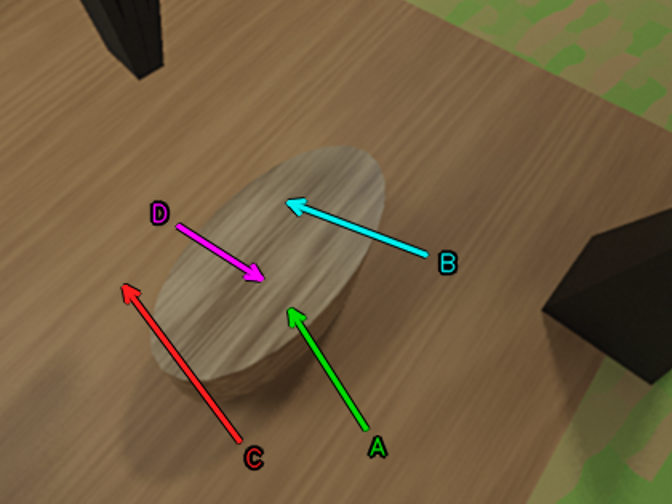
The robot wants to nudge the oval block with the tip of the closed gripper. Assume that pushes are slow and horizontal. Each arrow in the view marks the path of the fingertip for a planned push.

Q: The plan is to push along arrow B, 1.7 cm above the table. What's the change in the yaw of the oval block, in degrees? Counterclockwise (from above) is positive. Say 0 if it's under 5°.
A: 38
